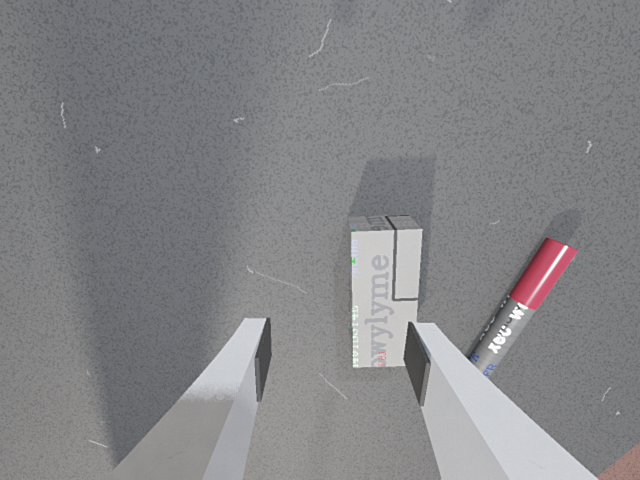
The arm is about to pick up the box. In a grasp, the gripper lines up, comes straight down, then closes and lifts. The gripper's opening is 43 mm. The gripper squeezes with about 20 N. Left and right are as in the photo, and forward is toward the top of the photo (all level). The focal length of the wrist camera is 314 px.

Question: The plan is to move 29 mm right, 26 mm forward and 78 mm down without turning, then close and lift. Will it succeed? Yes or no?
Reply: No

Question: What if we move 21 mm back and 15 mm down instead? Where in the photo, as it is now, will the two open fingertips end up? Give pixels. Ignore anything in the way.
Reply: (280, 357) and (390, 360)

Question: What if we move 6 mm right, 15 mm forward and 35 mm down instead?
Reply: (296, 254) and (401, 256)

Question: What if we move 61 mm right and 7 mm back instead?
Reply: (460, 355) and (593, 358)

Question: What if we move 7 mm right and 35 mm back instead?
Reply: (296, 419) and (416, 423)

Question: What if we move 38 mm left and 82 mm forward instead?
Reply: (90, 42) and (273, 46)

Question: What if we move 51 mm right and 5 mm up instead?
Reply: (434, 347) and (575, 351)

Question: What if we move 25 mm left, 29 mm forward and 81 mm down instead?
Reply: (246, 196) and (326, 198)

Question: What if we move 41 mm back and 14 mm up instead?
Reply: (270, 471) and (404, 474)
